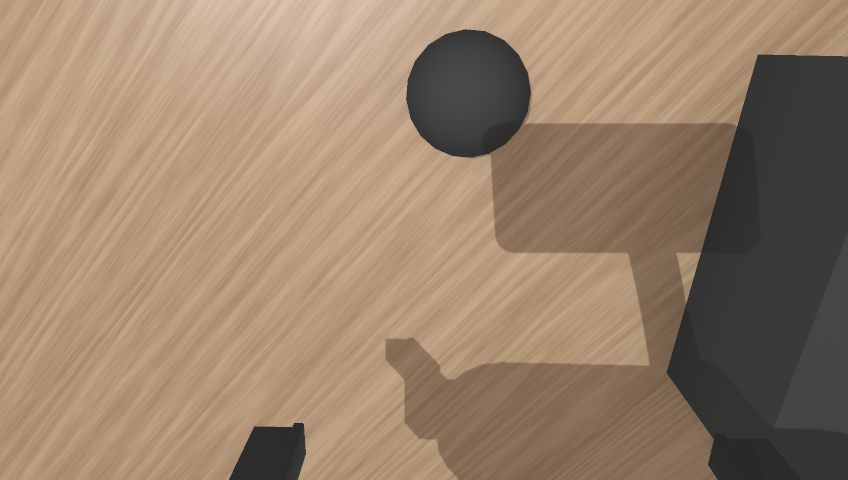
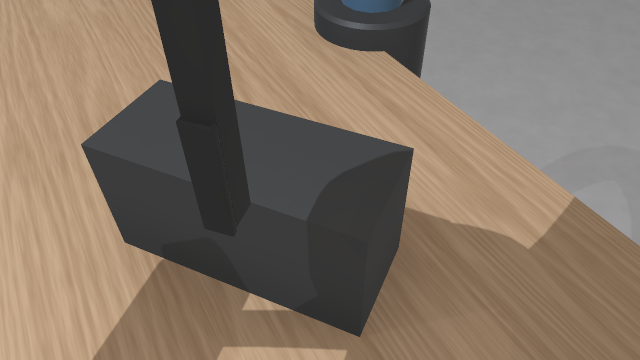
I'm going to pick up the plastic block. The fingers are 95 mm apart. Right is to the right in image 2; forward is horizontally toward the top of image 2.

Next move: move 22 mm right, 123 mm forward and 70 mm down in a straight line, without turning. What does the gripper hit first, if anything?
The plastic block
